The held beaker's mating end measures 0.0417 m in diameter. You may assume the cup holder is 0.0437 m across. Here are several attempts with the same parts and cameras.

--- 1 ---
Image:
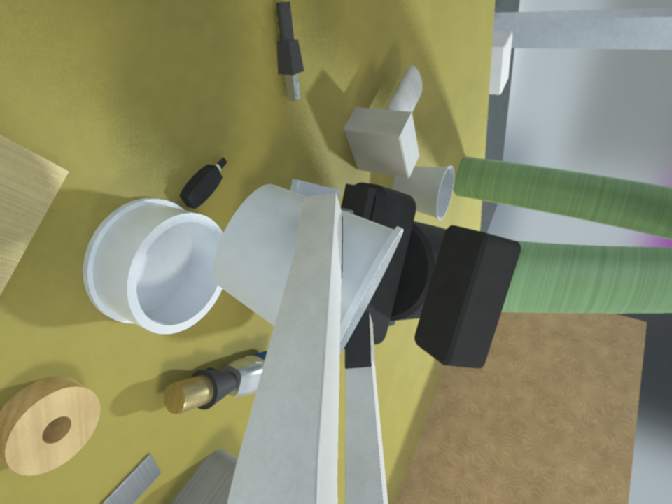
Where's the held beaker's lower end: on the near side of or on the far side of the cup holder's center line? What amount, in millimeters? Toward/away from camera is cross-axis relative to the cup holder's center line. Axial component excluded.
7.6 mm to the near side
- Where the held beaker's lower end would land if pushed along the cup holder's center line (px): [189, 219]
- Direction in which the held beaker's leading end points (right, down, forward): [-0.87, -0.46, 0.17]

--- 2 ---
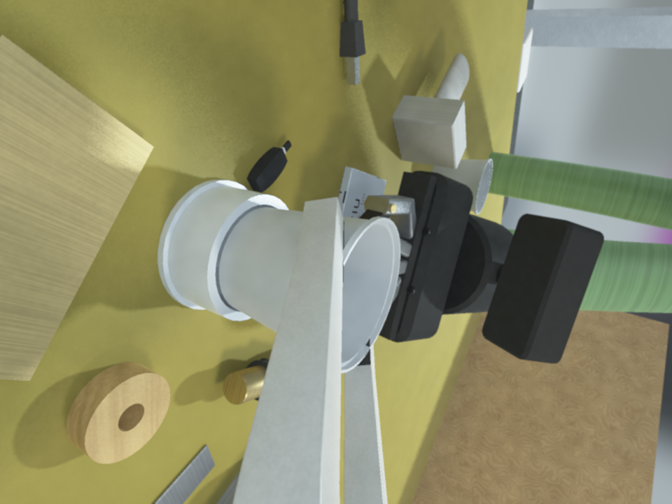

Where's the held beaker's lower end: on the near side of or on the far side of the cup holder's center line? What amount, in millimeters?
0.0 mm
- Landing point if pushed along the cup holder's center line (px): [256, 258]
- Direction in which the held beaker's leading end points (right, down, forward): [-0.85, -0.25, 0.46]

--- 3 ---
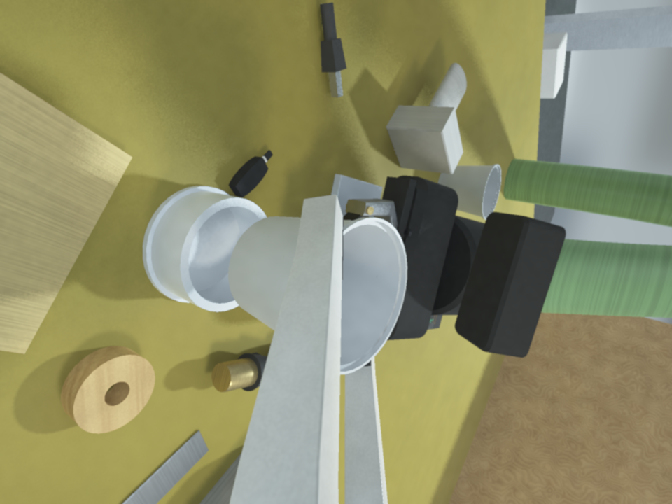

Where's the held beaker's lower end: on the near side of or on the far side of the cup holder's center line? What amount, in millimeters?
2.2 mm to the far side
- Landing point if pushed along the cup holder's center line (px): [236, 254]
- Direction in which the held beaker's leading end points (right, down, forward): [-0.75, -0.19, 0.64]

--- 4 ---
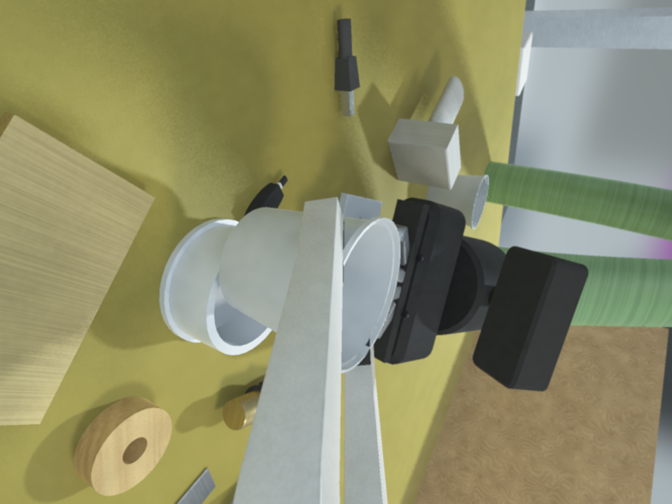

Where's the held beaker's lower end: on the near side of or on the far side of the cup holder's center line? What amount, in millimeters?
9.4 mm to the near side
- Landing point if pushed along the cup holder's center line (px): [253, 257]
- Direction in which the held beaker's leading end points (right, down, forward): [-0.85, -0.25, 0.46]

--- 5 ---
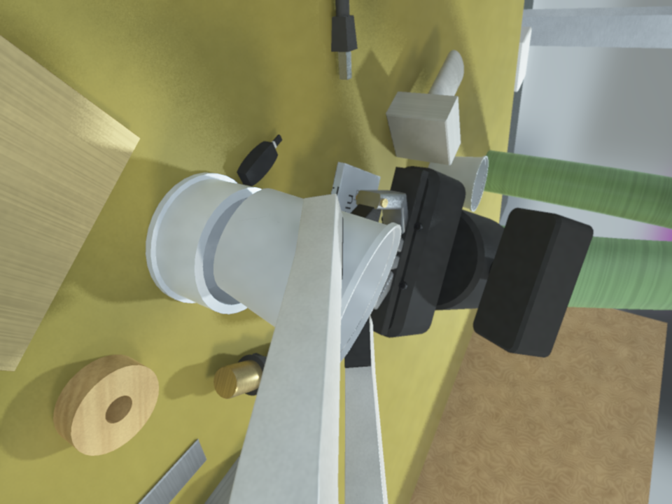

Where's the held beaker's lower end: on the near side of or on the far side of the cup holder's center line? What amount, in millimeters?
6.8 mm to the near side
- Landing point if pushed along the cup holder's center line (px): [238, 236]
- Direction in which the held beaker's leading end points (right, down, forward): [-0.87, -0.41, 0.27]

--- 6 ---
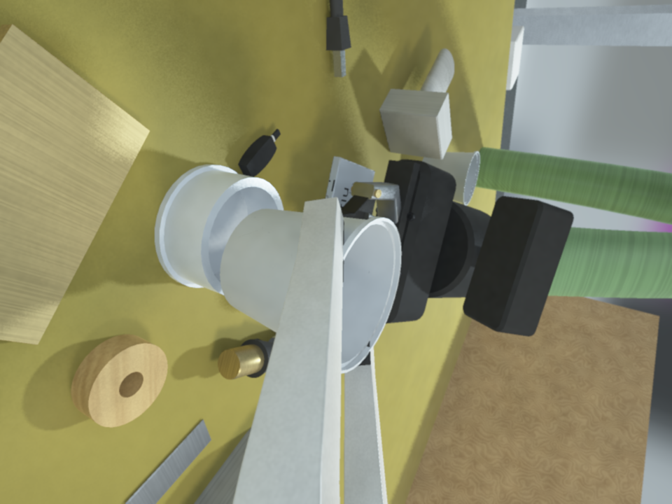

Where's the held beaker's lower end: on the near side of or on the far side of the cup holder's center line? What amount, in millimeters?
4.4 mm to the near side
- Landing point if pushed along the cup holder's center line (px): [236, 252]
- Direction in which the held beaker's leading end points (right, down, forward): [-0.84, -0.24, 0.48]

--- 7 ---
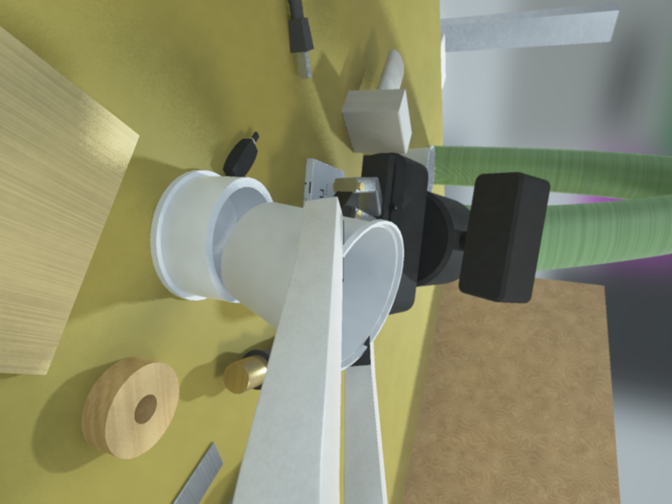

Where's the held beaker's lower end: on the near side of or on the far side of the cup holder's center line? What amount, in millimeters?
0.9 mm to the near side
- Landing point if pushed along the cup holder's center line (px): [244, 250]
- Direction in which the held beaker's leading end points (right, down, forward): [-0.80, -0.32, 0.50]

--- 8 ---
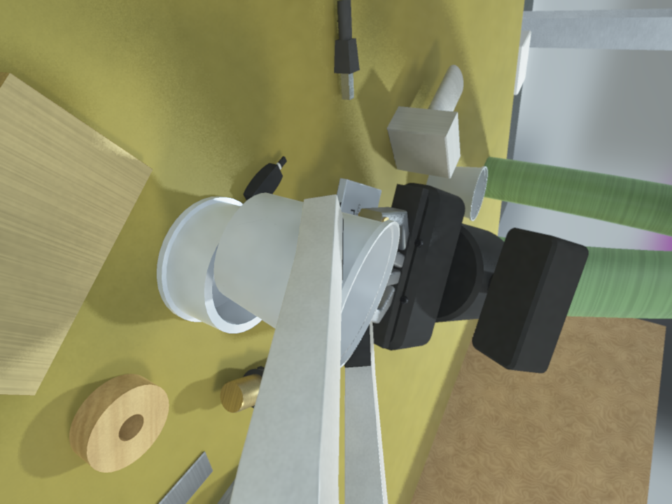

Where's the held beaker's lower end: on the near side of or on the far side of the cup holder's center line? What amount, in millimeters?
13.0 mm to the near side
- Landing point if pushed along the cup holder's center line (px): [241, 242]
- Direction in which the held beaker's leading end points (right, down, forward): [-0.88, -0.36, 0.31]
